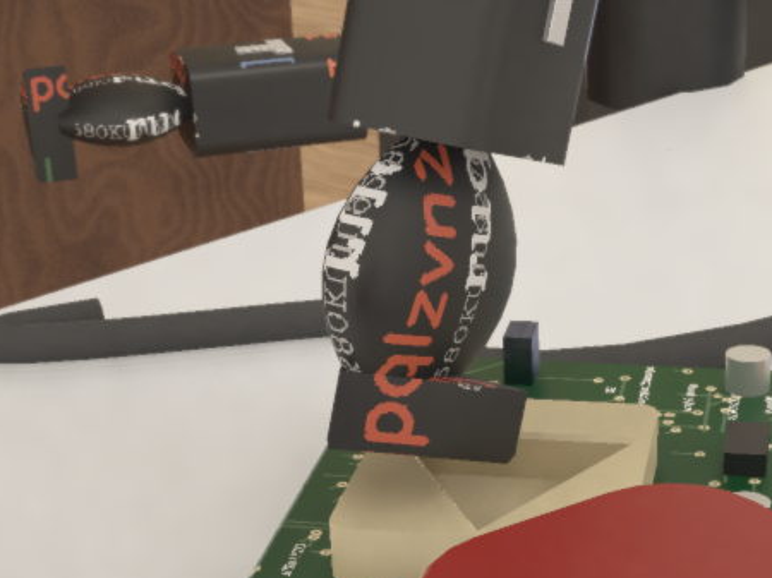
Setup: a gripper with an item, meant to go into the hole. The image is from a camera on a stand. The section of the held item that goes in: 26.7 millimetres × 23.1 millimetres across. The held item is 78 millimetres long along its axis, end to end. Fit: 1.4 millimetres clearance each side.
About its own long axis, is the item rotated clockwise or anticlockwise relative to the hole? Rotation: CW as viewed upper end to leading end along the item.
Clockwise

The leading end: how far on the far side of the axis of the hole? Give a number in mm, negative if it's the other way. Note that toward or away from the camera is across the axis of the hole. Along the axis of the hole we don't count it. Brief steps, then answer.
Leading end at (391, 442), hole at (502, 462)
Gap along the axis ≈ 5.8 mm
Pushed straight in, it lands at (393, 484)
Its miss has a component of 18.7 px nearer to the camera
Scale that way ≈ 3.37 px/mm
Offset = 18.7 / 3.37 = 5.5 mm
Final answer: -5.5

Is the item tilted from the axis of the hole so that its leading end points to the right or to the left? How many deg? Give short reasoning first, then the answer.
Leading end at (391, 442)
50 mm back along its center line: (469, 34)
If it were straight, that would be at (372, 36)
The difference has a component of 96.2 px to the right
At about 8.66 px/mm, that's 96.2 / 8.66 = 11.1 mm
Its upper end leans asin(11.1 / 50) = 13° that way, so its leading end points to the left
Final answer: Left, 13°

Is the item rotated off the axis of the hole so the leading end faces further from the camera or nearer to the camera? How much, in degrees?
Nearer, 15°
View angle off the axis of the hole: 65°
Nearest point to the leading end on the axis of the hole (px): (501, 420)
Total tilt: 19°
